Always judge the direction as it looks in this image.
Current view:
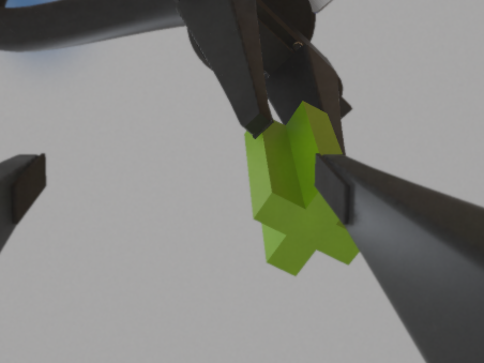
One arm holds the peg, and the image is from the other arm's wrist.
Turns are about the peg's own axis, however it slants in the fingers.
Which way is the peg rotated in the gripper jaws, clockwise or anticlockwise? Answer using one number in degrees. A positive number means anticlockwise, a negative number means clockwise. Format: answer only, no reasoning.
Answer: 15
